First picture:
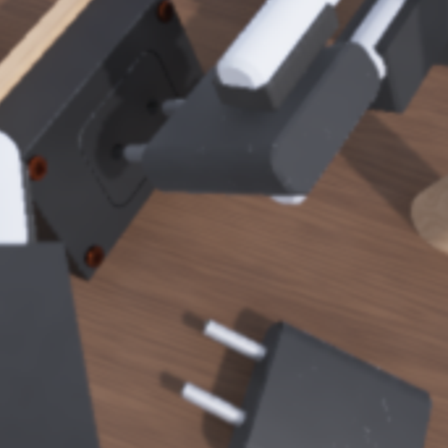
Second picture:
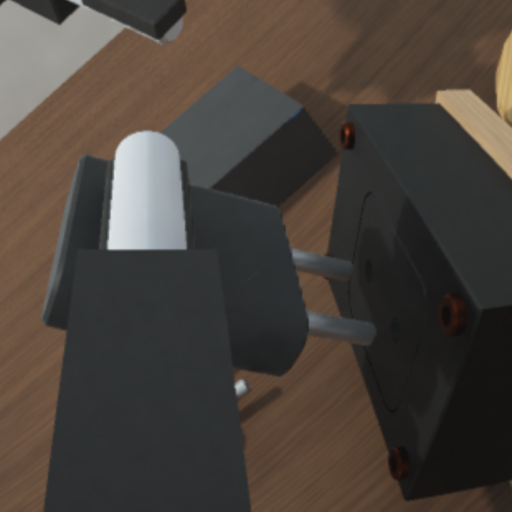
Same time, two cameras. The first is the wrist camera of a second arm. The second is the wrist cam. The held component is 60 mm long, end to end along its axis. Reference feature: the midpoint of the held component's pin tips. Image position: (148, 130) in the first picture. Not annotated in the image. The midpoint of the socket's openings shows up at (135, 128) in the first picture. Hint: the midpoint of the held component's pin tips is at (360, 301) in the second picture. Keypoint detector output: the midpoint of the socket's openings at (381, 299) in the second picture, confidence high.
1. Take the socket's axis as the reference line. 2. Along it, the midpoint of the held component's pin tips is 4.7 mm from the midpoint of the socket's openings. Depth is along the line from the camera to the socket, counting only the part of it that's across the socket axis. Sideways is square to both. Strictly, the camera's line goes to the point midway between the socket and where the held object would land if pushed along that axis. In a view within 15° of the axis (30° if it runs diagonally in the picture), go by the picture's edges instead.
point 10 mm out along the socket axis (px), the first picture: (163, 134)
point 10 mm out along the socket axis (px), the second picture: (334, 302)
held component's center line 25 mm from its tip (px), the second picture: (244, 277)
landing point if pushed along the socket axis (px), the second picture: (381, 299)
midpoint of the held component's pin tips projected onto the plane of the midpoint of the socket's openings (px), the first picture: (135, 128)
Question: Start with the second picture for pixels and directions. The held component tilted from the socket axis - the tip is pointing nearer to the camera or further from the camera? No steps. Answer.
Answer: further
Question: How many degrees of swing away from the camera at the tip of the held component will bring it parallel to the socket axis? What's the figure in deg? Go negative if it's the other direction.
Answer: -11
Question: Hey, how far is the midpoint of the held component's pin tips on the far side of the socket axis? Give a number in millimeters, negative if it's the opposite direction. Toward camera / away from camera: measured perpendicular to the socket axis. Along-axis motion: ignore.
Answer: -0.2
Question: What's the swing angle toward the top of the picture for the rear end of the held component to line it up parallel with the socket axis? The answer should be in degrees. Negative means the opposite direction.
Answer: -13
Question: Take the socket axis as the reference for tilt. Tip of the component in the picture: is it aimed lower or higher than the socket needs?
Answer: lower
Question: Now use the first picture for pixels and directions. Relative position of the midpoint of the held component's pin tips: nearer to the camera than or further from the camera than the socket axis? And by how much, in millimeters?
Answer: 0.1 mm further
